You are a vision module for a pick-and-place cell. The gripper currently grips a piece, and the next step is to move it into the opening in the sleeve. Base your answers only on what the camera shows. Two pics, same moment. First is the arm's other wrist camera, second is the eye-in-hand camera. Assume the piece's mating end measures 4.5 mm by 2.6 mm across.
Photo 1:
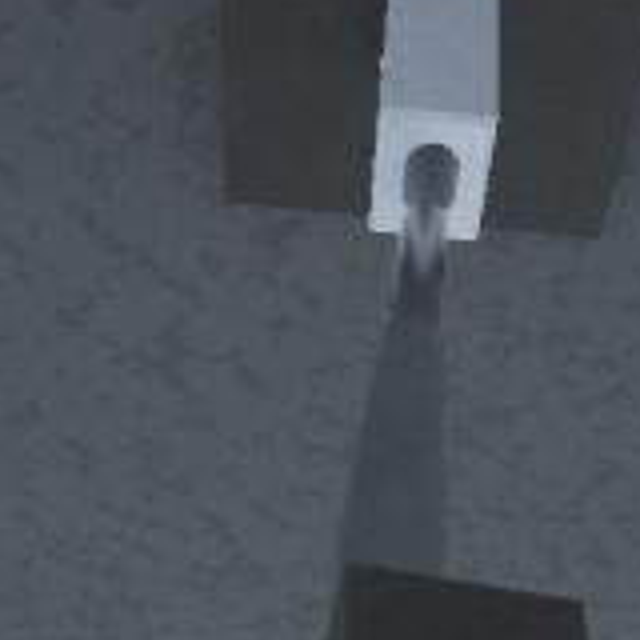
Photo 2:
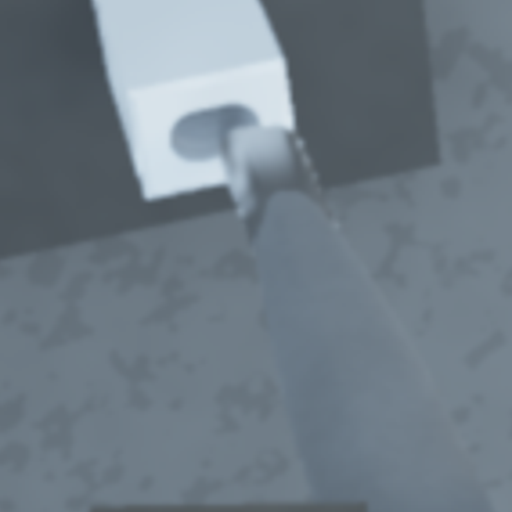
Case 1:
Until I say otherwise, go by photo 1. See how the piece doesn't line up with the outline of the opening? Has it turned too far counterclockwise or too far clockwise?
clockwise

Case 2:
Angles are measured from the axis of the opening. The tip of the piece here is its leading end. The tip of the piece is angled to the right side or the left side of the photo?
It is angled to the right side.

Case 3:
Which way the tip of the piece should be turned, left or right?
It should be turned to the left.

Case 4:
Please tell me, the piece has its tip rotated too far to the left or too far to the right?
Too far to the right.

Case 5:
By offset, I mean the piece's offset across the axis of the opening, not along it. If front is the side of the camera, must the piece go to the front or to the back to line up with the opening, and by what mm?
To the front, 2.0 mm.

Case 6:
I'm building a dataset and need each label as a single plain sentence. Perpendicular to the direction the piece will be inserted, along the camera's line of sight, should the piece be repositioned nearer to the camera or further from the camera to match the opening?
It should be repositioned nearer to the camera.
